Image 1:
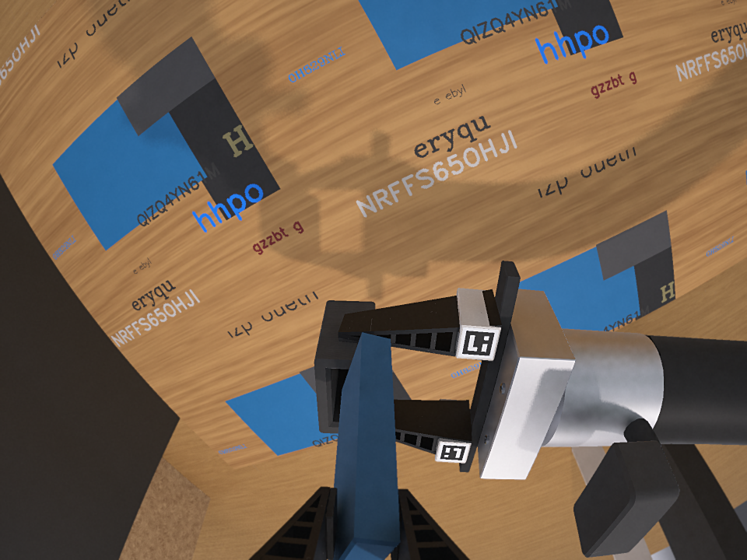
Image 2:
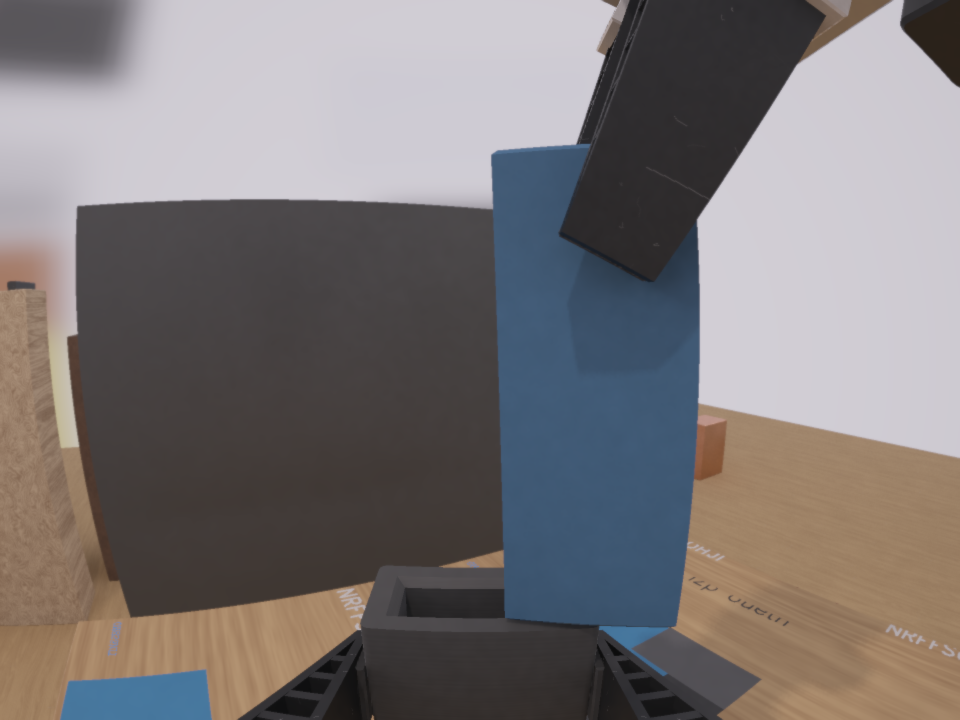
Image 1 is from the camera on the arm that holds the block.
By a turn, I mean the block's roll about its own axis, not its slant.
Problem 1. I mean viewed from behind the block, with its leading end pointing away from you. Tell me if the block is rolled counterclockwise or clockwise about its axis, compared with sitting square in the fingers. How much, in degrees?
15° clockwise
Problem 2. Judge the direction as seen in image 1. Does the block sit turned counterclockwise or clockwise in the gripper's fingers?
clockwise
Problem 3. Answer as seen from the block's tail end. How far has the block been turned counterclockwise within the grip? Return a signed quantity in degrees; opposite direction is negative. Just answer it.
-15
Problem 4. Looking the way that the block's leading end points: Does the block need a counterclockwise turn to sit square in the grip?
yes
